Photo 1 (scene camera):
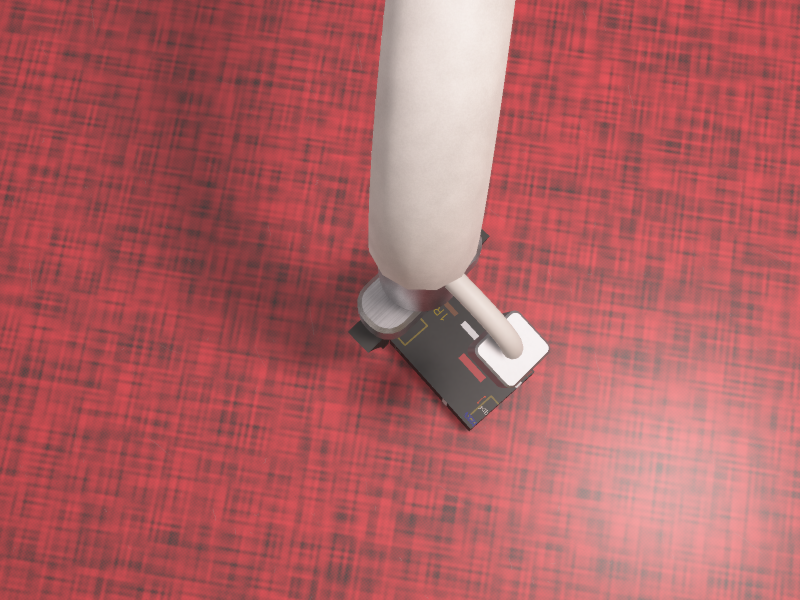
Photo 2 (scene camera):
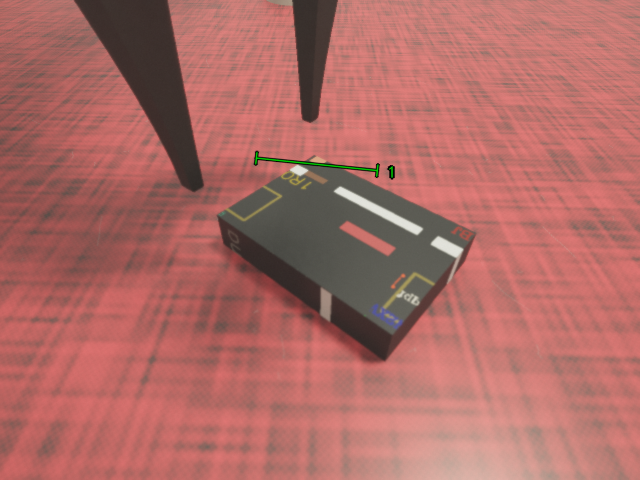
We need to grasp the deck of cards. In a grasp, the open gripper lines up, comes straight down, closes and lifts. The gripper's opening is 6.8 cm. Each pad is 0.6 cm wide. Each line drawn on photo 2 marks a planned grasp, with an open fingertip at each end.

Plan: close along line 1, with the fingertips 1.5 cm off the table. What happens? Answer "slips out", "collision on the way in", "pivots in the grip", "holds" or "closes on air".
slips out
